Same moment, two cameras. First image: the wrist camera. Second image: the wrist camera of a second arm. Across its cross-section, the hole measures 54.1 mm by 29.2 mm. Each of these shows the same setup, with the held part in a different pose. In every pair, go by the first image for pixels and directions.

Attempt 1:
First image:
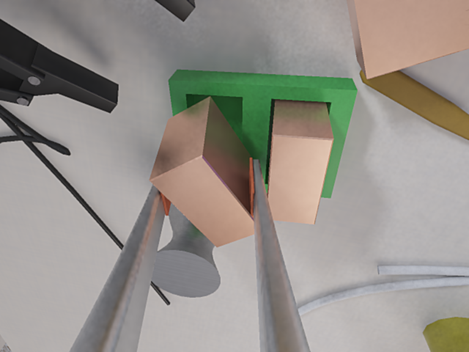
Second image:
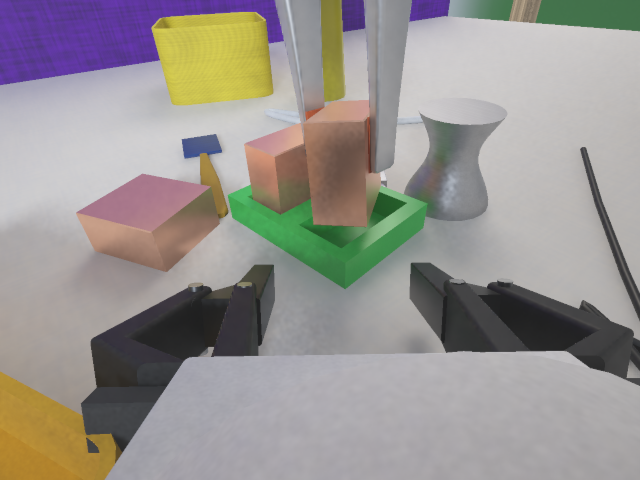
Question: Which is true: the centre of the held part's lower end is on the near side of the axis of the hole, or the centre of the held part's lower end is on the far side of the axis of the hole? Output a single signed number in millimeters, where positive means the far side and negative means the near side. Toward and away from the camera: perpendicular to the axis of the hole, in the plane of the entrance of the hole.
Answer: -2.6
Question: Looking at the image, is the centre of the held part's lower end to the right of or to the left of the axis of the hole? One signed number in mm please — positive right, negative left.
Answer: 0.5
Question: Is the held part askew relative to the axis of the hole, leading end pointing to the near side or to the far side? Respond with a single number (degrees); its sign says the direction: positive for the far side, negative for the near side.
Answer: -1
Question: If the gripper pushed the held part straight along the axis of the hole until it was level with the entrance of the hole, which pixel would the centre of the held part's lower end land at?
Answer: (217, 138)

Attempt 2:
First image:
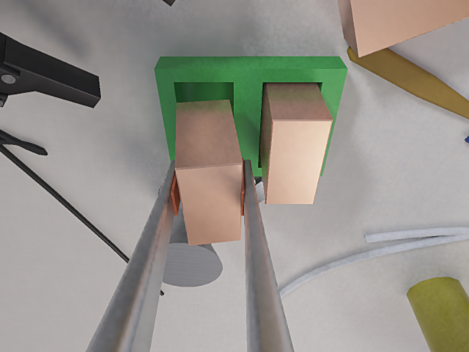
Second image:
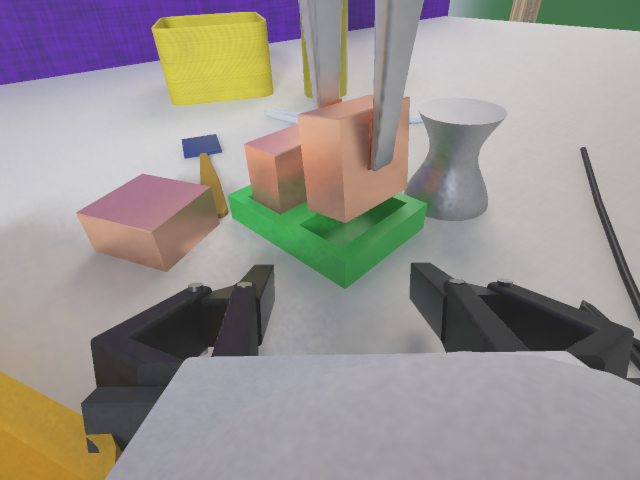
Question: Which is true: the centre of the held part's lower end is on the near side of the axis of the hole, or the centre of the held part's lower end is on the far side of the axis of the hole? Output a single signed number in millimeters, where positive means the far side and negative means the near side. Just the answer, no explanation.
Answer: 3.4
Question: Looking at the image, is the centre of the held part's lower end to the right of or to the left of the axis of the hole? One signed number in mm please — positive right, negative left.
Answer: 0.5
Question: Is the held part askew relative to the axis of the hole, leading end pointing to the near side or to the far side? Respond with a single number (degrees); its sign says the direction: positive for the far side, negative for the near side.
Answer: -2
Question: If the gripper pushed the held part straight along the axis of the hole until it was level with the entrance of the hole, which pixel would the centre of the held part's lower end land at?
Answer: (207, 135)
